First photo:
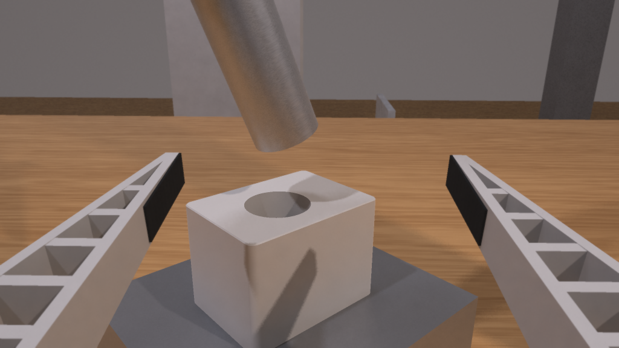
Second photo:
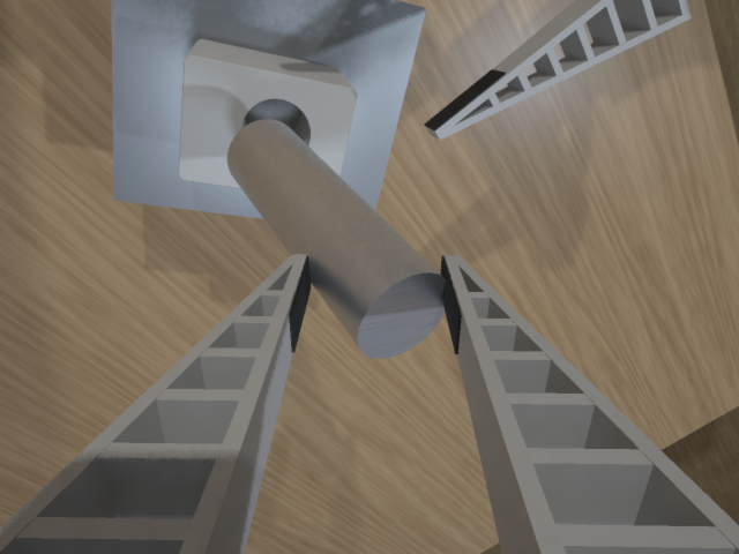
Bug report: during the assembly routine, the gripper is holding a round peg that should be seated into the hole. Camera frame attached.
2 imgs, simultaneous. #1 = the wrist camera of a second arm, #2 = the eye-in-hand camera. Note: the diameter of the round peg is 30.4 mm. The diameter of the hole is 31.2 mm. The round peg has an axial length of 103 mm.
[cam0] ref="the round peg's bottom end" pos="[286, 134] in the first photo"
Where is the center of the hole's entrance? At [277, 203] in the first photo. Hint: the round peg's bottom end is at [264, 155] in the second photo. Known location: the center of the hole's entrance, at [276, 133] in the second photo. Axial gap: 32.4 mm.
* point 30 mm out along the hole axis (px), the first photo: [276, 141]
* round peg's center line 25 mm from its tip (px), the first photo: [266, 84]
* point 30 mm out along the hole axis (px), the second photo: [279, 154]
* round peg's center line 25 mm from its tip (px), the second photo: [289, 184]
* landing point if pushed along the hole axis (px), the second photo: [262, 133]
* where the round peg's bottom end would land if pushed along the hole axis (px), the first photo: [287, 199]
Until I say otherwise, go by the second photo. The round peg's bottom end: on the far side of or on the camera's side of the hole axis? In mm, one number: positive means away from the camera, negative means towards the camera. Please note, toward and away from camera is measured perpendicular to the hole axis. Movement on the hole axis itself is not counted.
-0.8
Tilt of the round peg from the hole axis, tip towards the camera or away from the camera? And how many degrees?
10° towards
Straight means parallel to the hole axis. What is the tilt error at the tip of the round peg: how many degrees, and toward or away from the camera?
10° toward the camera
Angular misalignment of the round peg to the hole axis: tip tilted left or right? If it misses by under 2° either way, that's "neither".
left
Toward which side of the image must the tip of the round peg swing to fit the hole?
Right
